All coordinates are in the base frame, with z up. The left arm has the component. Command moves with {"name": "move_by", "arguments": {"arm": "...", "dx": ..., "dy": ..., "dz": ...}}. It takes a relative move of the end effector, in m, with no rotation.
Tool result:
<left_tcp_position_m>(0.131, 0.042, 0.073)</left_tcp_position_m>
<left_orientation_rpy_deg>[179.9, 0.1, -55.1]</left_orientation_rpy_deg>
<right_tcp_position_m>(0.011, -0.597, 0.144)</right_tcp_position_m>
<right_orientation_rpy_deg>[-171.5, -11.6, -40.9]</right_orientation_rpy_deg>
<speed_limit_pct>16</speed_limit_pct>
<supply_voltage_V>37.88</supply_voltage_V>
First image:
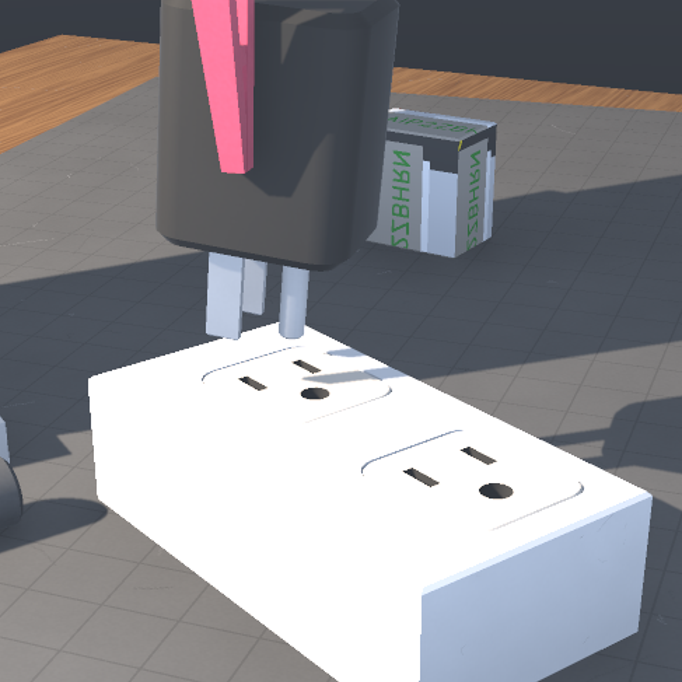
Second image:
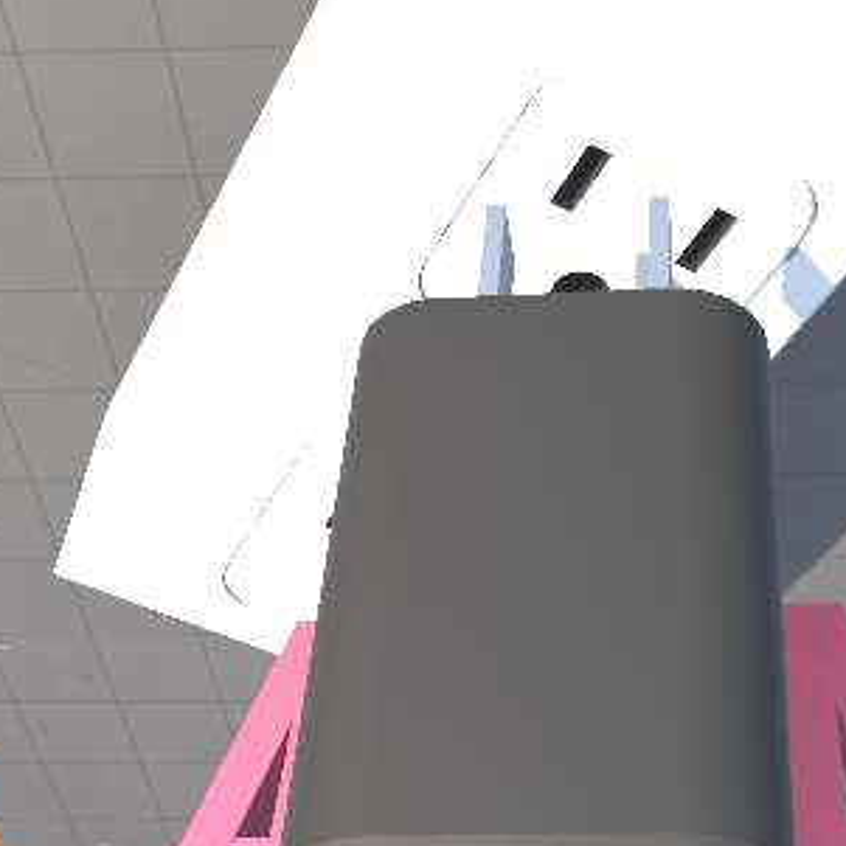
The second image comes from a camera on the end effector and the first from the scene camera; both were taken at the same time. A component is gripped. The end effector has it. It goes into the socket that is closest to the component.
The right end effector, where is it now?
(0.011, -0.597, 0.144)
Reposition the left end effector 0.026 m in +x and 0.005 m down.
{"name": "move_by", "arguments": {"arm": "left", "dx": 0.026, "dy": 0.000, "dz": -0.005}}
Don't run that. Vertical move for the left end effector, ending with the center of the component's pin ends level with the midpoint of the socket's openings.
{"name": "move_by", "arguments": {"arm": "left", "dx": 0.000, "dy": 0.000, "dz": -0.011}}
